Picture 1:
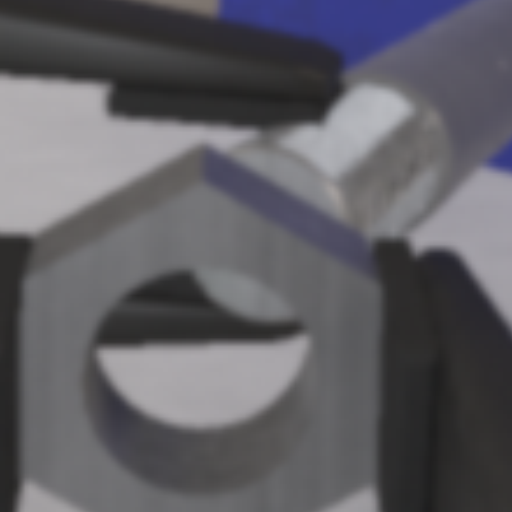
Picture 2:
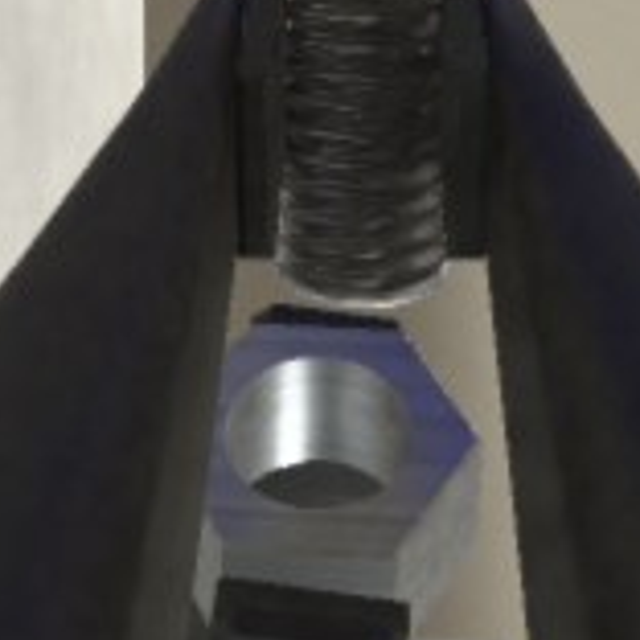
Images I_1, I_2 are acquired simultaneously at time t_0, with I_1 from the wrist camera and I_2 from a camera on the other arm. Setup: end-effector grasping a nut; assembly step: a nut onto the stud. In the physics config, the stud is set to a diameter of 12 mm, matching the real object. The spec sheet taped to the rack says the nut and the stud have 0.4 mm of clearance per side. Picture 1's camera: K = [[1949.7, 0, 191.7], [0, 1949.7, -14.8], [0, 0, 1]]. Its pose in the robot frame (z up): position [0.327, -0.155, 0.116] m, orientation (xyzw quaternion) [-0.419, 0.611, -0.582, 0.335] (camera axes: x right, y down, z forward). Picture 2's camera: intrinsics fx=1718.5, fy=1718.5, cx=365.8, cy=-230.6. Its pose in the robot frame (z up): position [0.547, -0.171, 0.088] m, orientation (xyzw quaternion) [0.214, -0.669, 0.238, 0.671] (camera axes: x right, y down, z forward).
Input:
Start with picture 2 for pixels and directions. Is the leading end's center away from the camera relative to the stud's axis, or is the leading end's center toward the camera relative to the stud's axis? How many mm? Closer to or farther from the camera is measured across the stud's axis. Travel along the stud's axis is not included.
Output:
0 mm
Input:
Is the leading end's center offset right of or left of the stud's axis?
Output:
Left
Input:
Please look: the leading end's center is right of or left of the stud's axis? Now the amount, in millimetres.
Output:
3 mm left
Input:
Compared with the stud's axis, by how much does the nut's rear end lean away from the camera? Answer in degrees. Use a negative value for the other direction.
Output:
19
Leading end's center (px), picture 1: [201, 323]
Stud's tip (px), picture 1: [263, 235]
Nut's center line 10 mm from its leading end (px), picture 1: [200, 381]
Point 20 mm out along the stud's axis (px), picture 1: [153, 317]
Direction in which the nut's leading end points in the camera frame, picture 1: [0.01, -0.14, 0.99]
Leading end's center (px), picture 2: [318, 430]
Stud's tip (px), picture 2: [361, 271]
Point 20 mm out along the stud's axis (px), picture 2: [359, 549]
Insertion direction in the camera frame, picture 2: [0.01, -0.99, -0.14]
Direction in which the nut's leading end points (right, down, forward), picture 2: [0.02, -0.89, -0.46]
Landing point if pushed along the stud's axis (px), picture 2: [319, 271]
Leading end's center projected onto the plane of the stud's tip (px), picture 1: [258, 277]
